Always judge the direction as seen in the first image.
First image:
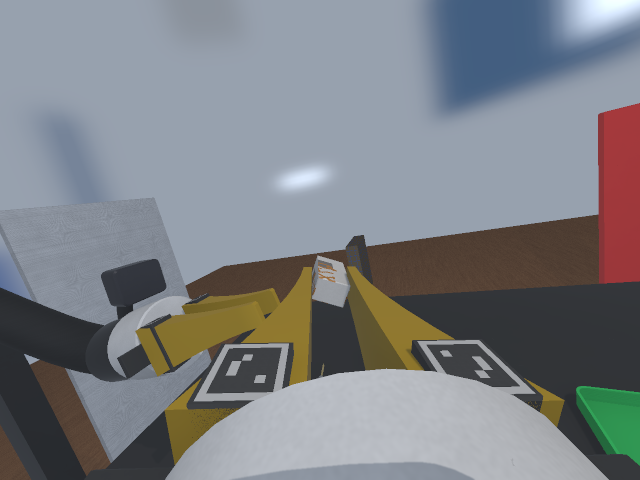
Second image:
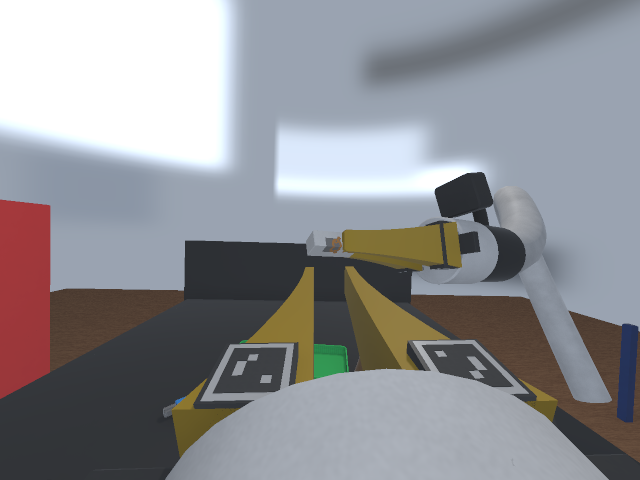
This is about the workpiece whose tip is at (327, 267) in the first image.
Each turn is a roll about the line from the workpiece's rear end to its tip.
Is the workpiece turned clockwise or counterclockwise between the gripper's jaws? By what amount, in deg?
17 degrees clockwise
